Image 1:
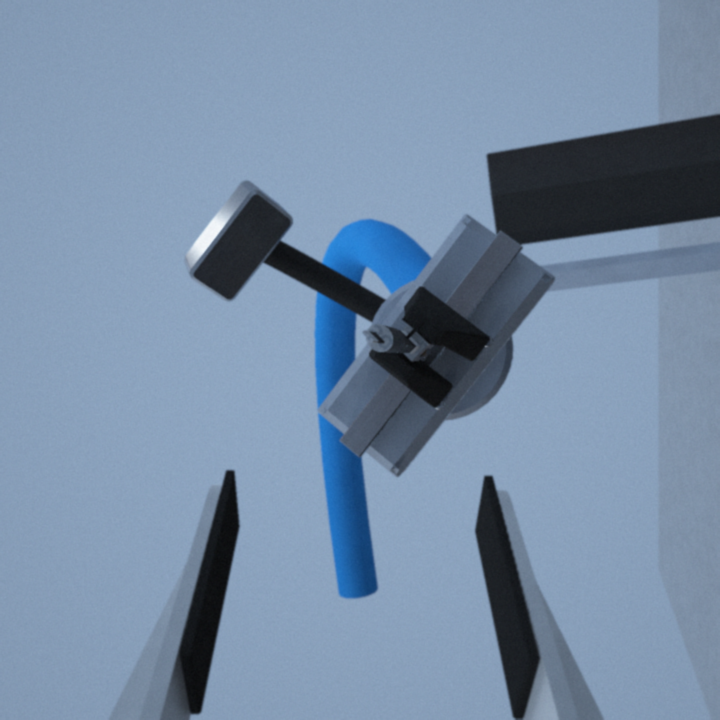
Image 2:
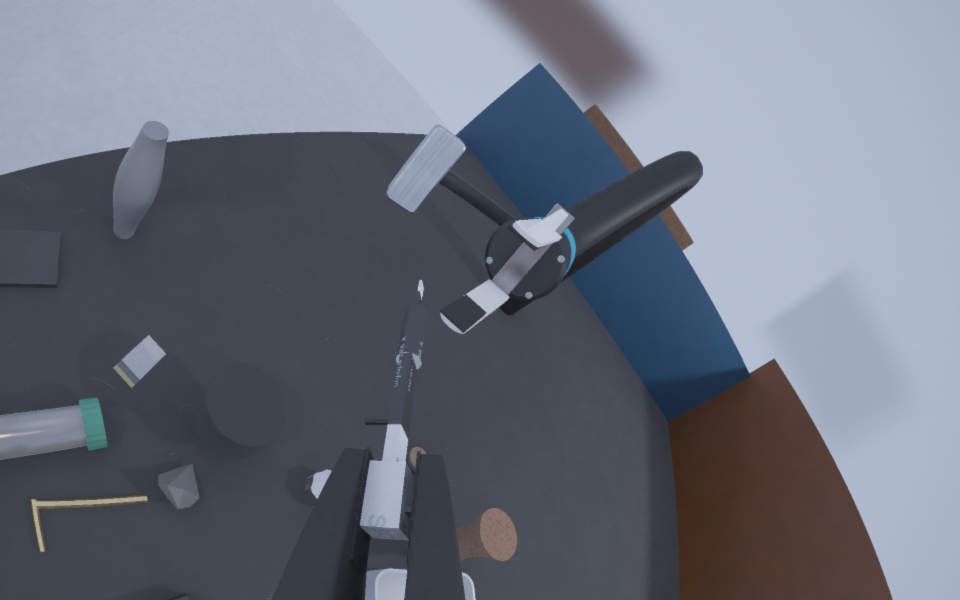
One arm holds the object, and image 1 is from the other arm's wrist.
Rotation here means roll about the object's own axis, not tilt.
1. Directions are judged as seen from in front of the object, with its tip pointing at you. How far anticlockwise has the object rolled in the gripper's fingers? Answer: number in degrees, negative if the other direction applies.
-7

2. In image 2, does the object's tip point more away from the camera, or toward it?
Away
